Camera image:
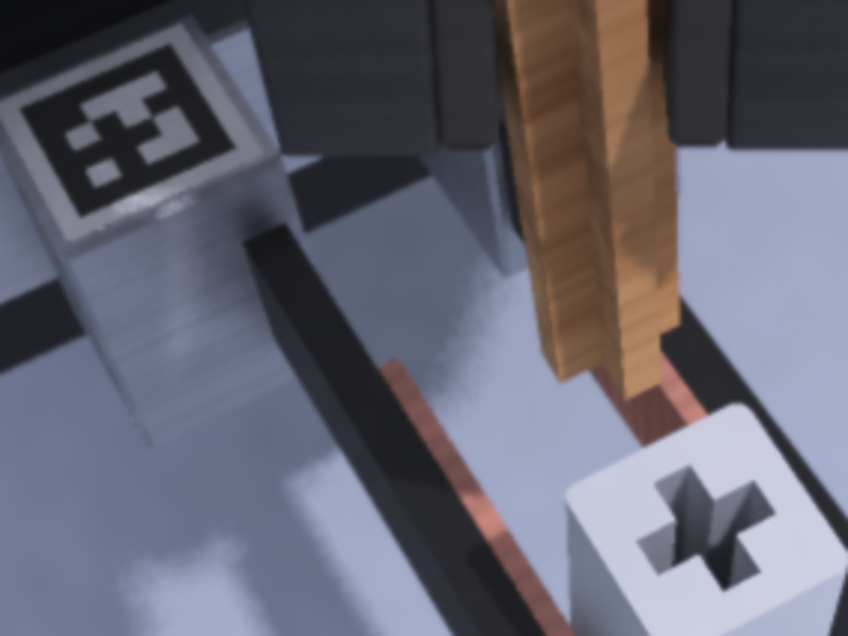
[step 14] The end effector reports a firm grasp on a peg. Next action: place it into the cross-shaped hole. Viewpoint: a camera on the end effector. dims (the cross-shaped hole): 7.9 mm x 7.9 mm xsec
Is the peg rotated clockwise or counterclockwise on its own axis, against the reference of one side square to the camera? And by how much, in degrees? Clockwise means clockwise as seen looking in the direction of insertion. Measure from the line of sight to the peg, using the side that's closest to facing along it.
24° counterclockwise

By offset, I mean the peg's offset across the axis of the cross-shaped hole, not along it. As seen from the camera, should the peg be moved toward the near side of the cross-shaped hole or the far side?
near

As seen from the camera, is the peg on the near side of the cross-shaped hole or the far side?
far

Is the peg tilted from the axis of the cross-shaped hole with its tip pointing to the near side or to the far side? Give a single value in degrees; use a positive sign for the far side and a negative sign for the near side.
2

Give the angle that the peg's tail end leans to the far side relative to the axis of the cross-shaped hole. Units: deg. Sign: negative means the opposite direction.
-2

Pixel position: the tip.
(610, 339)

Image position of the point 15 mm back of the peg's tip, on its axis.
(597, 187)

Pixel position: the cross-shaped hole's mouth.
(706, 527)

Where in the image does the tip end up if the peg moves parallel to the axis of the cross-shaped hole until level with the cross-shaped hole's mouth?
(610, 390)

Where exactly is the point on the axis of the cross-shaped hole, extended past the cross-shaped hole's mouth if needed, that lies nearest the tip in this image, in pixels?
(711, 481)

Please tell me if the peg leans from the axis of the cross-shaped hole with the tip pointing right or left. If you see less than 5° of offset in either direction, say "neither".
neither
